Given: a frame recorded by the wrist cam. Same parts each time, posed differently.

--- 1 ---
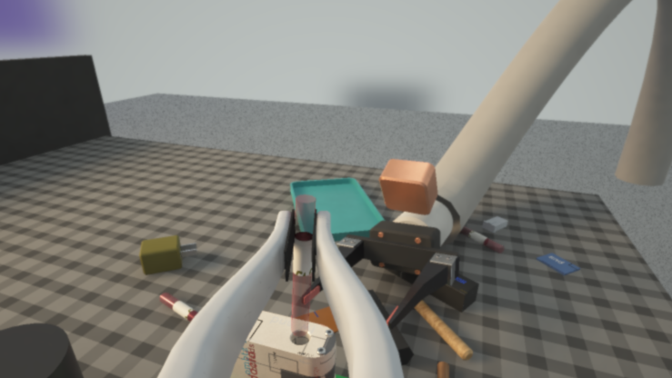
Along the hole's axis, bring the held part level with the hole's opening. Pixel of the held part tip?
(300, 344)

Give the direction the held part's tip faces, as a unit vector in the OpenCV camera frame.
[-0.07, 0.91, 0.42]

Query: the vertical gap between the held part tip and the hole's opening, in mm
10

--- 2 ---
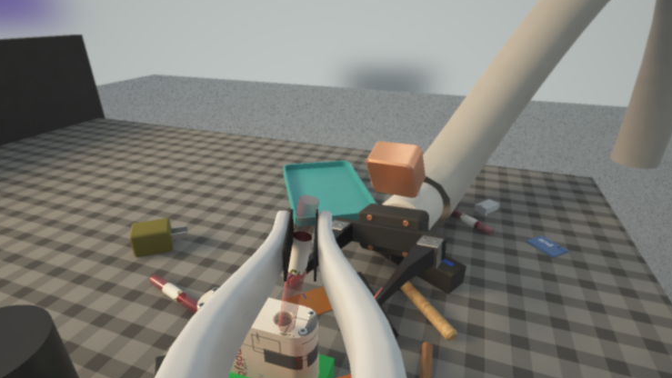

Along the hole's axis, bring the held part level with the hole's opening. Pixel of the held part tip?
(286, 330)

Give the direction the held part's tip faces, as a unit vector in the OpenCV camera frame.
[-0.18, 0.88, 0.44]

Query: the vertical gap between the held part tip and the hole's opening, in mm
3

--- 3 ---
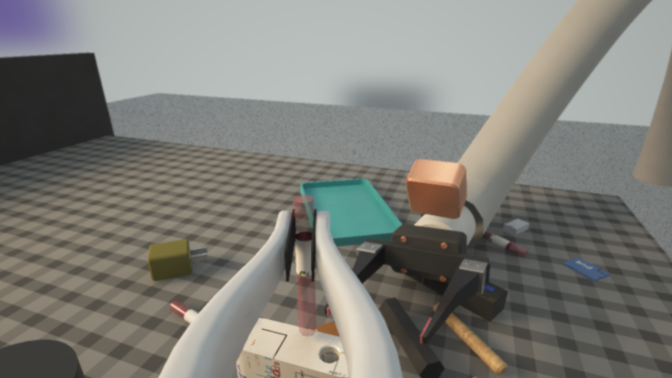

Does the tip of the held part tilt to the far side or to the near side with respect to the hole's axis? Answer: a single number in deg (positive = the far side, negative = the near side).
0

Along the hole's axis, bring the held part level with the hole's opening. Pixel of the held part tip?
(307, 336)

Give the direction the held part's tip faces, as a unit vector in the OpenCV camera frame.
[0.00, 0.91, 0.42]

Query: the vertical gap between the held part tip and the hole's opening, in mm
4

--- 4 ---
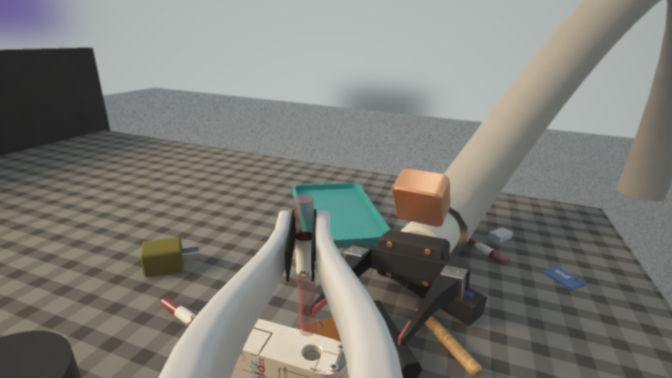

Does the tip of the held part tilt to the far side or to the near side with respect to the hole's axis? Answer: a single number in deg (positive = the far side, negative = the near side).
0

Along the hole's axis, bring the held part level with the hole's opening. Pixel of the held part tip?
(307, 346)

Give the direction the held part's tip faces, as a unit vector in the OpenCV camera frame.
[0.00, 0.91, 0.42]

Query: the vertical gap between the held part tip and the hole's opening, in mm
12

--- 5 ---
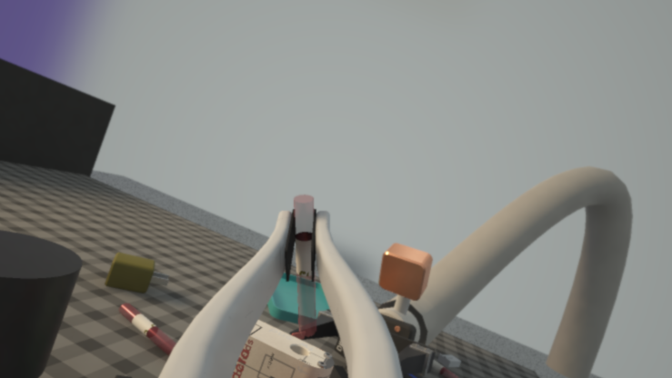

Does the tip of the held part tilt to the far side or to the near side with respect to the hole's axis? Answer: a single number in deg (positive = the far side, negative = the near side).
26

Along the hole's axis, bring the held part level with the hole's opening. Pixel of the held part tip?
(299, 351)

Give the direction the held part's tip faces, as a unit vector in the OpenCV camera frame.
[0.00, 0.91, 0.42]

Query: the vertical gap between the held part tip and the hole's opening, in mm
12

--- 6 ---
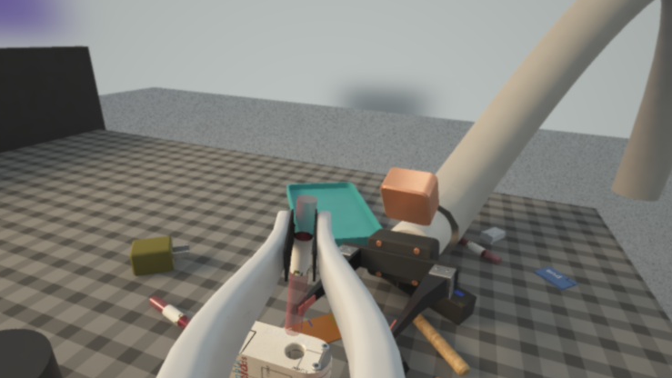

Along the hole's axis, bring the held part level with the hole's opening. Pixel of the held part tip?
(293, 345)

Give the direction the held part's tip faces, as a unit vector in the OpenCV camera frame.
[-0.12, 0.90, 0.41]

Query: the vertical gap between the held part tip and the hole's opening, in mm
11

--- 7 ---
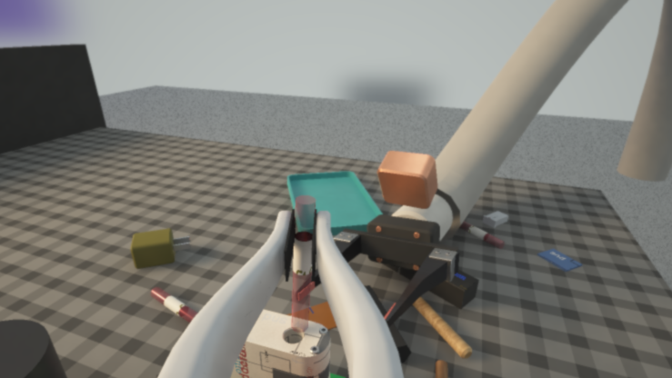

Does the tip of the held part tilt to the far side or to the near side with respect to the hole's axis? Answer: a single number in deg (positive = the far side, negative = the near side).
2

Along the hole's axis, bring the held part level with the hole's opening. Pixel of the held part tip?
(299, 329)

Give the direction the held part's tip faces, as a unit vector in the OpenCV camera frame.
[-0.07, 0.89, 0.46]

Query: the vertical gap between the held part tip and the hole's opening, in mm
2

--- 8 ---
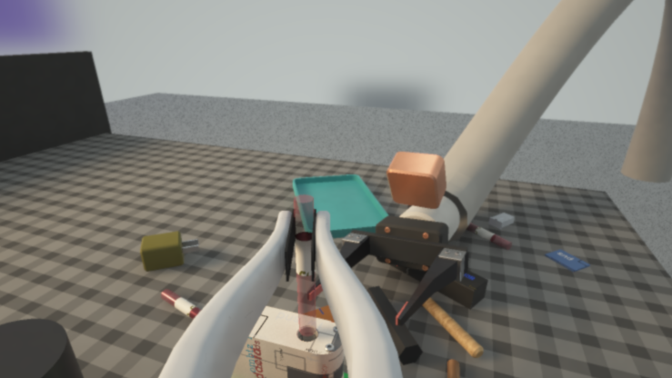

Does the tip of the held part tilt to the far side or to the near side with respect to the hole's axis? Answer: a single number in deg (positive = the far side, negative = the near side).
0

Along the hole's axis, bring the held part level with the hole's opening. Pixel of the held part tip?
(307, 333)

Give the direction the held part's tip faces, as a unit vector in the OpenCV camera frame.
[0.00, 0.91, 0.42]

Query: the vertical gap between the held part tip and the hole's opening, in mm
2
